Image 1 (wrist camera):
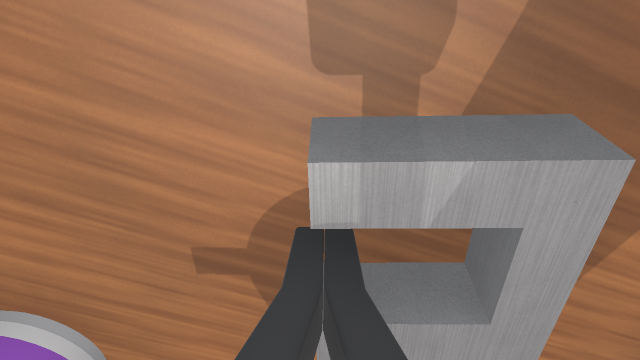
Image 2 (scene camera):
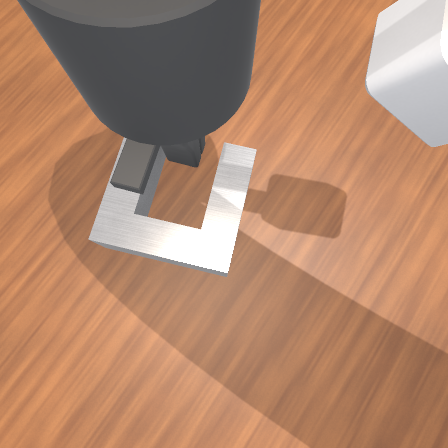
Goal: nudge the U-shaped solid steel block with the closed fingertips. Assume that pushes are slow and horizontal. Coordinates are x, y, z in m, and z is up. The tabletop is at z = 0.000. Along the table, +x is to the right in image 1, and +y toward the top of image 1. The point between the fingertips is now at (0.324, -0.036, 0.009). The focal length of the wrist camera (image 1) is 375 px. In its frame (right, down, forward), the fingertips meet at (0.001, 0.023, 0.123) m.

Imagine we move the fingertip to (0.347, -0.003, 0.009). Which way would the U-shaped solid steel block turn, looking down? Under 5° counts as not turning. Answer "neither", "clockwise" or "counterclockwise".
clockwise

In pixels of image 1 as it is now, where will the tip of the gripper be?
(407, 163)
